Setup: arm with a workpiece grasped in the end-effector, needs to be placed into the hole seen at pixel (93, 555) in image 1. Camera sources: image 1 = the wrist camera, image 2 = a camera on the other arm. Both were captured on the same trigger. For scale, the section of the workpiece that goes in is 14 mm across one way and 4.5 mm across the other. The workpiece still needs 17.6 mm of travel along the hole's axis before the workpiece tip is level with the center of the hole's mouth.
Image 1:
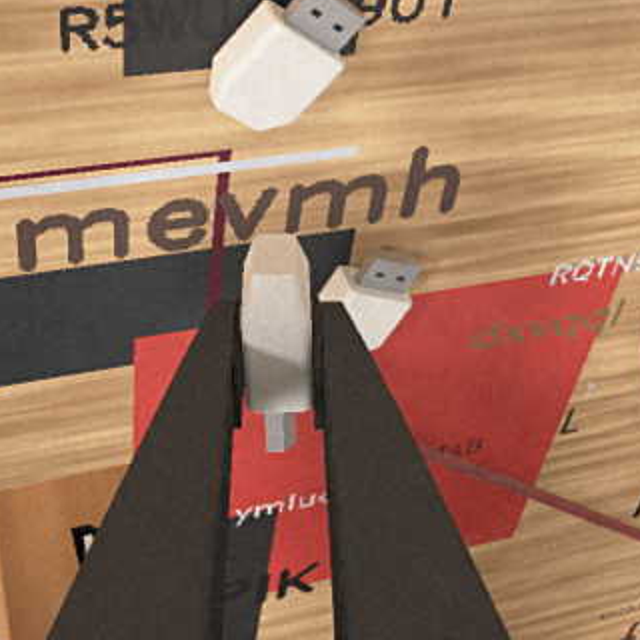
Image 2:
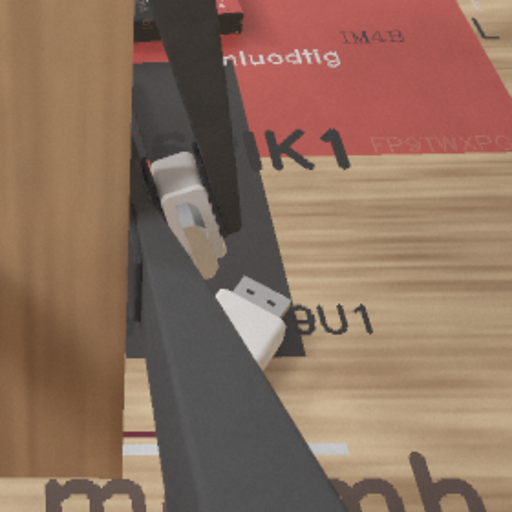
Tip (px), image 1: (281, 423)
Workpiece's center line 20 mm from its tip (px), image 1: (277, 315)
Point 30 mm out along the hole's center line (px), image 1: (79, 392)
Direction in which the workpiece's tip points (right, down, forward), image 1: [0.05, 0.92, 0.38]
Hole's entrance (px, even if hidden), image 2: (53, 305)
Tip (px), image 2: (202, 251)
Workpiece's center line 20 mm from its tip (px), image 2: (185, 201)
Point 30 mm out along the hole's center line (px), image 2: (51, 223)
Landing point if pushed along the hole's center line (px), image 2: (217, 302)
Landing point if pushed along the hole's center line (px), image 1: (281, 513)
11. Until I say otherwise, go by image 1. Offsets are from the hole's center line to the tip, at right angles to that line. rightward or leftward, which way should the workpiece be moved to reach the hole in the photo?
leftward
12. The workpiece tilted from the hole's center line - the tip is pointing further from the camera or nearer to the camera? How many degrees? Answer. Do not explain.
1 degree further
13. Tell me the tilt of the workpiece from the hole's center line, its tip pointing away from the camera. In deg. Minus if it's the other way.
1
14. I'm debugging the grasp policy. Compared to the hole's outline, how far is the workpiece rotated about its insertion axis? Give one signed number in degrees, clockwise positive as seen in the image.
19°
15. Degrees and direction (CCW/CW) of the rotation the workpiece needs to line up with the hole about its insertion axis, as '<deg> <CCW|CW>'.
19 CCW
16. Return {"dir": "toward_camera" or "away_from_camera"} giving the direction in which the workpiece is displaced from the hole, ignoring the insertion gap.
{"dir": "away_from_camera"}
